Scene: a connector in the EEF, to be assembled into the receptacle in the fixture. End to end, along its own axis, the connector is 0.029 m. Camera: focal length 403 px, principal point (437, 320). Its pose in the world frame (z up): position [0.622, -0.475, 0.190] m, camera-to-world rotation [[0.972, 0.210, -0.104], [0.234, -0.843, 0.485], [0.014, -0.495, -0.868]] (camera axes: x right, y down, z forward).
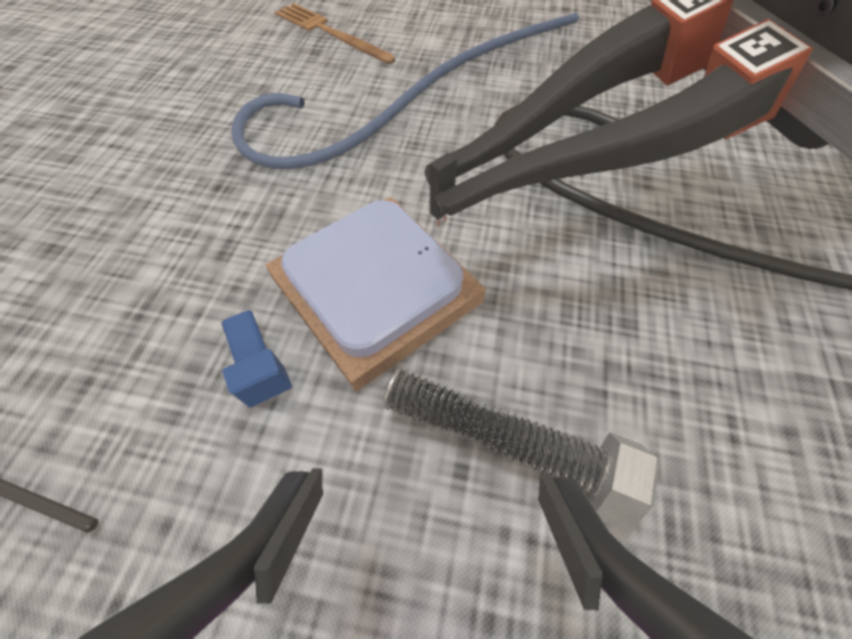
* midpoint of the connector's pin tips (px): (441, 223)
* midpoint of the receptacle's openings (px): (423, 250)
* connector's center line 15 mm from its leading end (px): (442, 193)
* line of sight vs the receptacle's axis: 40°
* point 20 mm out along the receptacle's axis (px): (422, 216)
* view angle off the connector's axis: 42°
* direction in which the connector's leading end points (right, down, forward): [-0.02, 0.48, 0.88]
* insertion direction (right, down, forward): [-0.01, 0.50, 0.87]
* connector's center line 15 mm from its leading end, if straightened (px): (442, 192)
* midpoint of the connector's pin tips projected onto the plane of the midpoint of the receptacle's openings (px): (440, 253)
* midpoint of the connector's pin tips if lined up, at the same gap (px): (422, 219)
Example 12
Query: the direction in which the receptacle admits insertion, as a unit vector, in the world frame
[0.00, 0.00, -1.00]
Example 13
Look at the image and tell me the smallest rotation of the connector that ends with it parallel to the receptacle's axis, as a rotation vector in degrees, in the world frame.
[-1, 0, 0]
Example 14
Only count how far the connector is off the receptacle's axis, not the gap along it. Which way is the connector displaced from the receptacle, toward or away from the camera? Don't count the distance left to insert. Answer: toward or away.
toward
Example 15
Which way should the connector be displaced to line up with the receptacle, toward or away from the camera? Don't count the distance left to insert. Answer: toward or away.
away
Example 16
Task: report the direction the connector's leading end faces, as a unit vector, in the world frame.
[0.00, 0.01, -1.00]
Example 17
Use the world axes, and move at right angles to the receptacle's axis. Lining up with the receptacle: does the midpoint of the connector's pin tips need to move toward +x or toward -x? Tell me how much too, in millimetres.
7.4 mm -x
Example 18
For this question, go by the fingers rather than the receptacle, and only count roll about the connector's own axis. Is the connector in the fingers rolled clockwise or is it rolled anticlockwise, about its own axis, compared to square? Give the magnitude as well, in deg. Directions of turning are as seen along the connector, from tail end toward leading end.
Can't tell exactly from this view: somewhere between 11° anticlockwise and 45° anticlockwise. I'd look again from closer, or from another side.
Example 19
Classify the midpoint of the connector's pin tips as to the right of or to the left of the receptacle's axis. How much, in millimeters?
7.1 mm right
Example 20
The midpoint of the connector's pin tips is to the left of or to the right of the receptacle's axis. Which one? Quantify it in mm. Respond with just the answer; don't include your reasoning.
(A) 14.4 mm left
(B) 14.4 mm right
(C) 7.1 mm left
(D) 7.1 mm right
D
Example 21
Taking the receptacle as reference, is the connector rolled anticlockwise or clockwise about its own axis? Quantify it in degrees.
Can't tell exactly from this view: somewhere between 1° clockwise and 34° anticlockwise. A closer look or another angle would help.
